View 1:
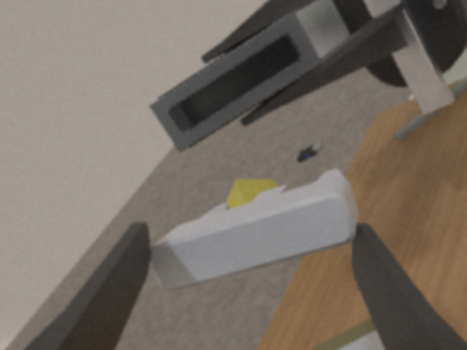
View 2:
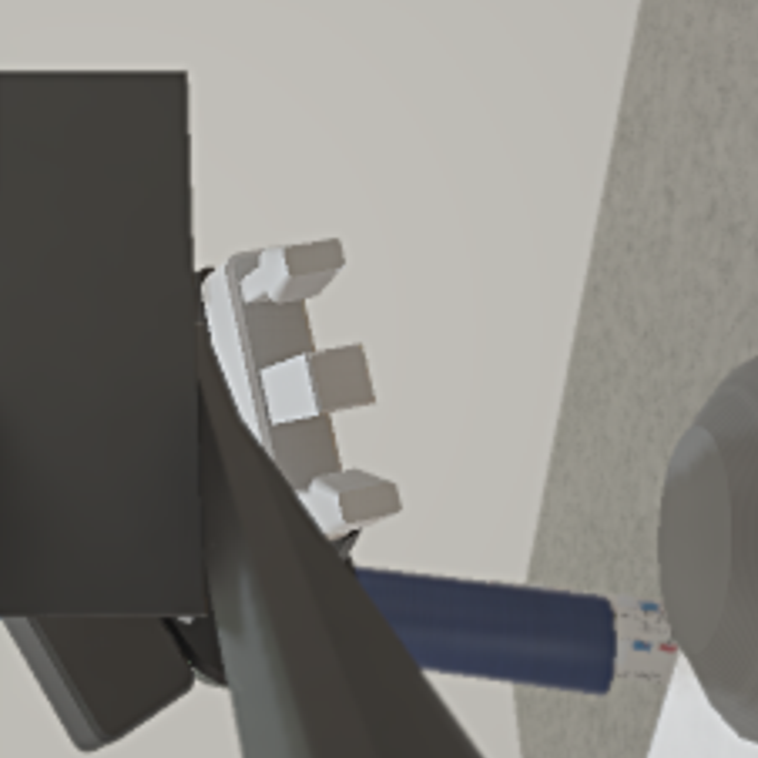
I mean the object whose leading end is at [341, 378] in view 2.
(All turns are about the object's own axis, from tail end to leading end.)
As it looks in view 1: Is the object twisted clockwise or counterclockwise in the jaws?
counterclockwise
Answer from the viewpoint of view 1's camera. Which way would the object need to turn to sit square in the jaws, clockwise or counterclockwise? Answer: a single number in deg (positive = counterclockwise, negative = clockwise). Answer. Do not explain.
-21
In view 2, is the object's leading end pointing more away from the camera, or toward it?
toward
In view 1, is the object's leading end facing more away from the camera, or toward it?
away
